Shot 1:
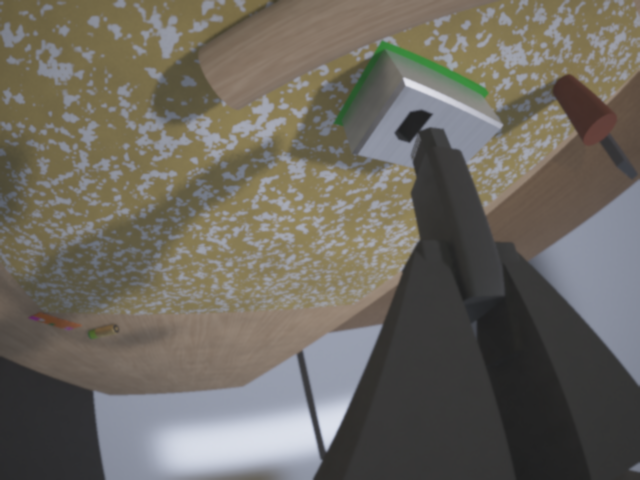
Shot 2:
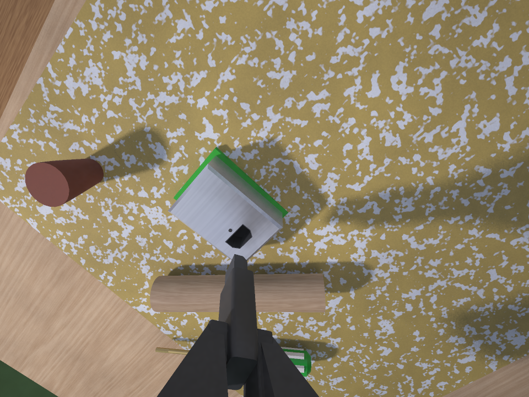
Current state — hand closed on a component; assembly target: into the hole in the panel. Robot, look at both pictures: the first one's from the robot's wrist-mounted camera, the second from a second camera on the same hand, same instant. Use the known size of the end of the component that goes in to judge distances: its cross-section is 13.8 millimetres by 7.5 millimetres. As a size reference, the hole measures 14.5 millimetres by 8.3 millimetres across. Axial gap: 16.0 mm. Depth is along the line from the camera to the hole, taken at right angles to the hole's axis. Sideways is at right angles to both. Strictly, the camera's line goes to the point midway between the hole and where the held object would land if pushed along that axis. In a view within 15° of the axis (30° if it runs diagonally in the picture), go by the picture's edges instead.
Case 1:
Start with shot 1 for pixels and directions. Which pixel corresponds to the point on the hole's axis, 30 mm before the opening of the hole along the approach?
x=443, y=192

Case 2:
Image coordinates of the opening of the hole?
x=411, y=125

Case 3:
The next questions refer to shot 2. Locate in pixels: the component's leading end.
x=236, y=265

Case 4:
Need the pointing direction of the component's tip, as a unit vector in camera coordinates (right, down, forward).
[-0.08, -0.46, 0.88]

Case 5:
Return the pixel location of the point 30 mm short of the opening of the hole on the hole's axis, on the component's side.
x=231, y=271

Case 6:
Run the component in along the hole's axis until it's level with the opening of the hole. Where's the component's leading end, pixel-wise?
x=240, y=248

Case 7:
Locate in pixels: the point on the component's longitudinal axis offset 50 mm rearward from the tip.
x=235, y=365

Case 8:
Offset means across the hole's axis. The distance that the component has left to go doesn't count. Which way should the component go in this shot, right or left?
It should go left.

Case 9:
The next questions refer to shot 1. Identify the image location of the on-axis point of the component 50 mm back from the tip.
x=466, y=300

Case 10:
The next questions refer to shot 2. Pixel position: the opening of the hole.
x=239, y=237

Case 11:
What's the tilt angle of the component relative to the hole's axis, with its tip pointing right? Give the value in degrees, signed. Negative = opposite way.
-8

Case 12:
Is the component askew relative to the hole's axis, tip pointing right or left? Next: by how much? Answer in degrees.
left, 8 deg

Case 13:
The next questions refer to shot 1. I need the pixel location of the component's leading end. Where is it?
x=425, y=144

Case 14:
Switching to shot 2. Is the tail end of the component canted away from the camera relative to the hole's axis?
yes

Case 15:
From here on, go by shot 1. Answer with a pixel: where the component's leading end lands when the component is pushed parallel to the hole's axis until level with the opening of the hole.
x=408, y=111

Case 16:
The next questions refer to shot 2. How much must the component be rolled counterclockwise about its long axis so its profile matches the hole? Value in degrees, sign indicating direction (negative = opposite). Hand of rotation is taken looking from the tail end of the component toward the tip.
-20

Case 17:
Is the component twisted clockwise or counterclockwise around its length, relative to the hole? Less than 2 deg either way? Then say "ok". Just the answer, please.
counterclockwise

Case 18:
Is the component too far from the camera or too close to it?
Too far from the camera, by 6.7 mm.

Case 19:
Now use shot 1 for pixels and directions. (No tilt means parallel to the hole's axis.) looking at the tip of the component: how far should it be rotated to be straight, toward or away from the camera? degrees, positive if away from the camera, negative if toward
-8°

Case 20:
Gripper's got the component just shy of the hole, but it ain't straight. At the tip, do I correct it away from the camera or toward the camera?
Toward
